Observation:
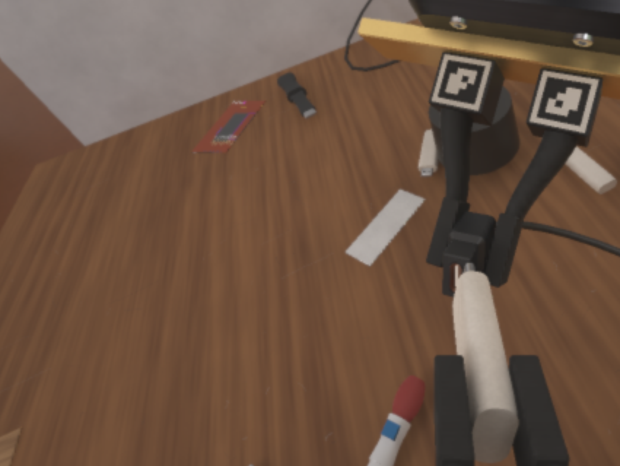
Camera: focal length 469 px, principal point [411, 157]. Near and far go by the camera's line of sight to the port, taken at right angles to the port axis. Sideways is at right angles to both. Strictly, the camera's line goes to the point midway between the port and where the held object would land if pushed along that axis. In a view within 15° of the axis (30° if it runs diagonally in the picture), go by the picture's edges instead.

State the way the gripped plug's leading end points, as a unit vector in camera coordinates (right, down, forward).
[0.02, -0.37, 0.93]
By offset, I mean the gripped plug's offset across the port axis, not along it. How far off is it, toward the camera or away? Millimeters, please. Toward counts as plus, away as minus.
+3.5 mm
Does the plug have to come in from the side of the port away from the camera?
No
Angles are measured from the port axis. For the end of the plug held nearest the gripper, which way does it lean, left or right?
right
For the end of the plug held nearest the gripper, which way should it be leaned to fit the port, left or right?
left
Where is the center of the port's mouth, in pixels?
[455, 278]
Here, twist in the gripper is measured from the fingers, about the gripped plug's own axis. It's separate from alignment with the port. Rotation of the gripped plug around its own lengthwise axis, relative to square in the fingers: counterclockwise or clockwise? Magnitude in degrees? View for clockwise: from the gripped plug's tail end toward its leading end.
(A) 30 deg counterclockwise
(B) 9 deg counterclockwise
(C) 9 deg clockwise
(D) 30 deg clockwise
C
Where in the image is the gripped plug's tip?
[467, 275]
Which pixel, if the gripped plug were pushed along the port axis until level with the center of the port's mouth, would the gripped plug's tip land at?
[468, 273]
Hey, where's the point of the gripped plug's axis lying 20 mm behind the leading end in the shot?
[476, 330]
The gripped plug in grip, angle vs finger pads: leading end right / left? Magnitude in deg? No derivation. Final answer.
0 deg
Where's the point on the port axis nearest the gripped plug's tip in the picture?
[454, 280]
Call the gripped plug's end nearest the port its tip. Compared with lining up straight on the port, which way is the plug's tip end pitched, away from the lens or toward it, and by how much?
Away from the lens, 8°
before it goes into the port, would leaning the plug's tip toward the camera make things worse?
no
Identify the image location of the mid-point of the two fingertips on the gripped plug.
[484, 381]
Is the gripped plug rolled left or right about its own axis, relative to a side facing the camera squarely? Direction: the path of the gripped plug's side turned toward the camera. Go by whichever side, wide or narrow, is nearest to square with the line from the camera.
right
